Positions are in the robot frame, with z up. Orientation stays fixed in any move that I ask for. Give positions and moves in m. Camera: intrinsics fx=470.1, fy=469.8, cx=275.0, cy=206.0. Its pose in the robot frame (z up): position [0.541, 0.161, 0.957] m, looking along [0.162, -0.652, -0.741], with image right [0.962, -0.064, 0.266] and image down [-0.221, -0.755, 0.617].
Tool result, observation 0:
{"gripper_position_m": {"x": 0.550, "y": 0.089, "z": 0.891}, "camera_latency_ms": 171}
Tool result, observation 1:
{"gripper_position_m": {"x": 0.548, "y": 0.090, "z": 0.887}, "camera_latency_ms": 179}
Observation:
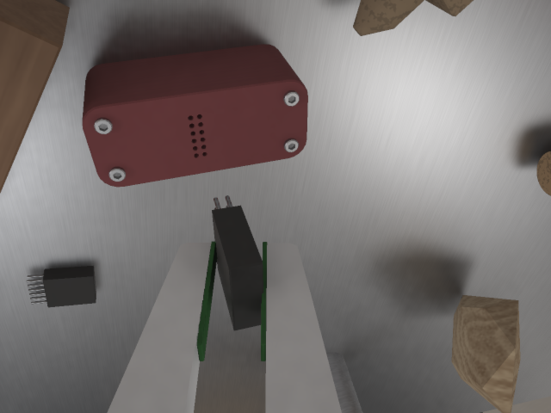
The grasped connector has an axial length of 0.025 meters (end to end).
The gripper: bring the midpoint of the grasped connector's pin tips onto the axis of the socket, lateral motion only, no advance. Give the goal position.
{"x": 0.548, "y": 0.088, "z": 0.887}

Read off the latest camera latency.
179 ms
